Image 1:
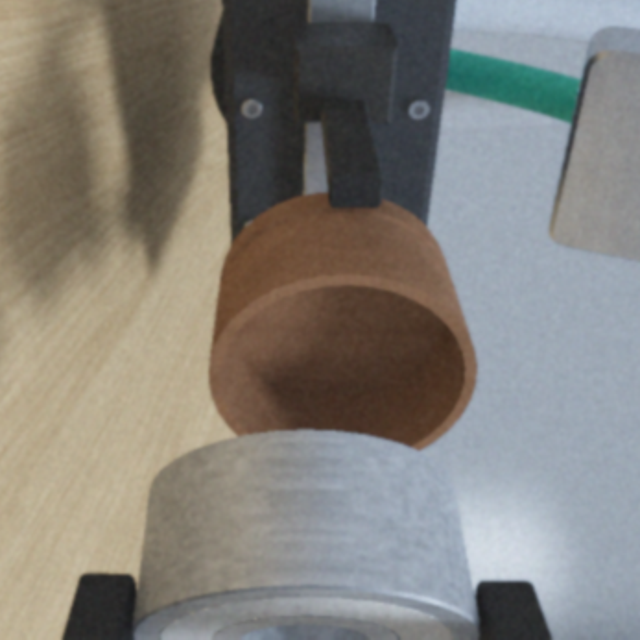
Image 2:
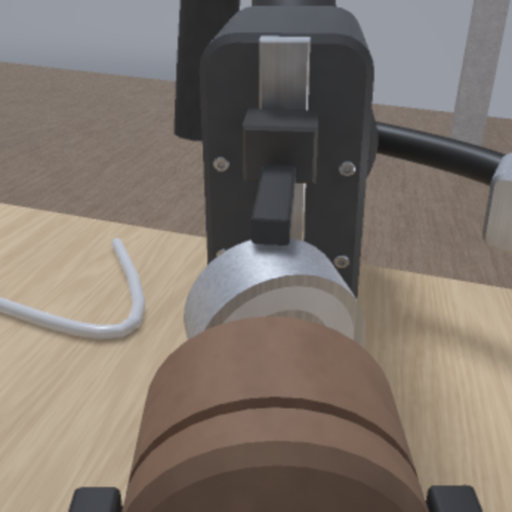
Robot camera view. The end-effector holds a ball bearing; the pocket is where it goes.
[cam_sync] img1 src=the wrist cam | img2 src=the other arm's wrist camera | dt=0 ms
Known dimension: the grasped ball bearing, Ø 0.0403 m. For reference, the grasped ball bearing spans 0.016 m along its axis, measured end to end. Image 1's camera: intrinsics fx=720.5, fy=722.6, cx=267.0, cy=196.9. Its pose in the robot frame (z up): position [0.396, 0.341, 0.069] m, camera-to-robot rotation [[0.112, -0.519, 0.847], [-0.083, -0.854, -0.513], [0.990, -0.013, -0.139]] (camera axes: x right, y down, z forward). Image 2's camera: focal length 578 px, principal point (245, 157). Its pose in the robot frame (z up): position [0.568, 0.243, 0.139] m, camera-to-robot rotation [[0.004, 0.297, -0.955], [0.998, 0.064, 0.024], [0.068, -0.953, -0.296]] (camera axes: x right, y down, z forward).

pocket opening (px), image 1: (341, 382)
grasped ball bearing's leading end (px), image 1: (301, 502)
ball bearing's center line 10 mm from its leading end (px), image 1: (303, 584)
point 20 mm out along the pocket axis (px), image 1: (351, 485)
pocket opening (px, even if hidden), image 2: (269, 418)
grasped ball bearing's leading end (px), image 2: (283, 350)
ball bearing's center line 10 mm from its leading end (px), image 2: (270, 322)
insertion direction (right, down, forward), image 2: [0.00, 0.38, -0.92]
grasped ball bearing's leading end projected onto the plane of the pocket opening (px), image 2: (291, 447)
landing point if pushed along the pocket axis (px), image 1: (298, 363)

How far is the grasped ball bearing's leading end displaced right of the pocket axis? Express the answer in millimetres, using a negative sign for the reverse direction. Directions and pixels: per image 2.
3.7

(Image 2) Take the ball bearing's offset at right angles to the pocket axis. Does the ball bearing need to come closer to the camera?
Yes.

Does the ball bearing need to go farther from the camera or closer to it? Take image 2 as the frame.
Closer to the camera, by 7.5 mm.

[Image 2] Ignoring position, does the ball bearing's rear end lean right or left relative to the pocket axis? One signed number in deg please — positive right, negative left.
-14

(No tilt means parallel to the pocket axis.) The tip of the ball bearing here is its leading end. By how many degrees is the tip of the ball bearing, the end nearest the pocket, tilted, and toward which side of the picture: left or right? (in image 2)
14° to the right

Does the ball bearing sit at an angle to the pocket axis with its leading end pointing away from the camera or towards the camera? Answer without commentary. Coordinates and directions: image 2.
away

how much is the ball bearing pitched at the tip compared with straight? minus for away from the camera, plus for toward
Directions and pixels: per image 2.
-2°
